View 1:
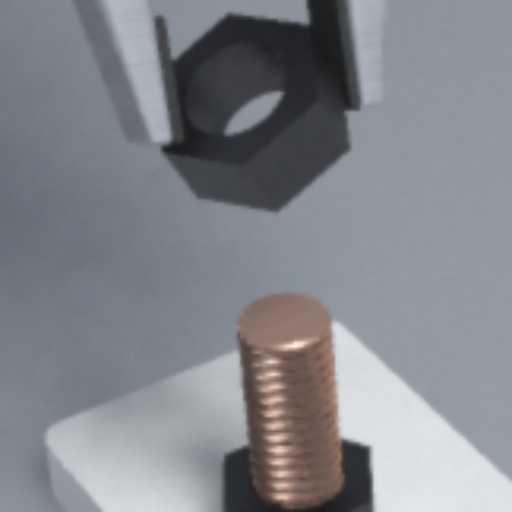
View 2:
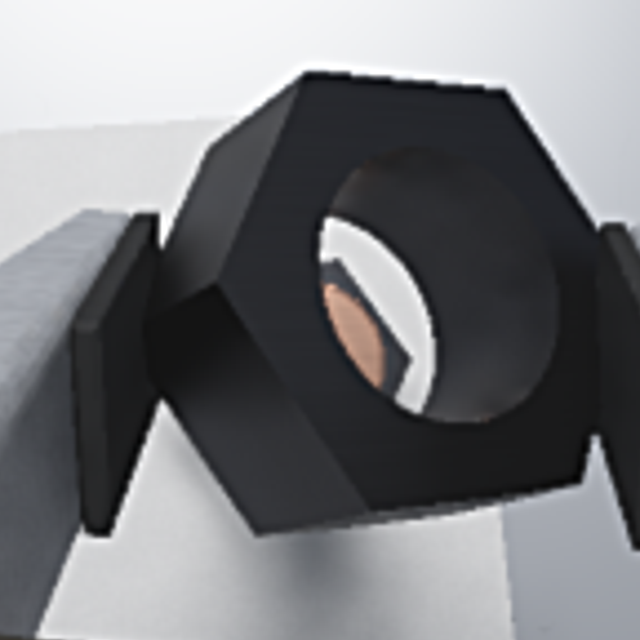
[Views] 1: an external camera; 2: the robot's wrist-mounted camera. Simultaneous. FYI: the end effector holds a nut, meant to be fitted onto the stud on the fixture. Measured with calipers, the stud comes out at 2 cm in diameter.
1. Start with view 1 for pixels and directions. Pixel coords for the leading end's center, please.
x=270, y=136

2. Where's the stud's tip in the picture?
x=283, y=318

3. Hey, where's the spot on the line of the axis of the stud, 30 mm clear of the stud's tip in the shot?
x=273, y=196

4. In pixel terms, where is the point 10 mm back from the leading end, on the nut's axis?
x=250, y=108

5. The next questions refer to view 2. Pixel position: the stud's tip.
x=302, y=362

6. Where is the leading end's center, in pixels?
x=328, y=335

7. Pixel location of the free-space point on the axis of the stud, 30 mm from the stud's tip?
x=319, y=352

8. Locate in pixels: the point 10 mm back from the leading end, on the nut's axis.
x=394, y=305

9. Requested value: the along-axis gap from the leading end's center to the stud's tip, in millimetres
44.2

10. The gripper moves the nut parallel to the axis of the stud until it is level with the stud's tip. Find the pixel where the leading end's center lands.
x=301, y=355

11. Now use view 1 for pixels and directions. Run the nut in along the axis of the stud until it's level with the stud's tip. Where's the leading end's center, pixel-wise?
x=286, y=320

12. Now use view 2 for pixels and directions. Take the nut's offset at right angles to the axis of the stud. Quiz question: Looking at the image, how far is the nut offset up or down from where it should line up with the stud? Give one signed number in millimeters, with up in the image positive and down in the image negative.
+0.8 mm

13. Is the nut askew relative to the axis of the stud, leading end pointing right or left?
Left

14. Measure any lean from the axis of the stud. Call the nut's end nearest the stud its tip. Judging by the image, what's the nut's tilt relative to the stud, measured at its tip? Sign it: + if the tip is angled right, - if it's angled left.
-26.1°

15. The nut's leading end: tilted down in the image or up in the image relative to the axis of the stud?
Down

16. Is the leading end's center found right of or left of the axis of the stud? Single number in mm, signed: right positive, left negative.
-0.2

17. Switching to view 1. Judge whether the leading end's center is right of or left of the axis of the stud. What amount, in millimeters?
0.4 mm right

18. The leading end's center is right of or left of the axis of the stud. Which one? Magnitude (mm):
0.4 mm right
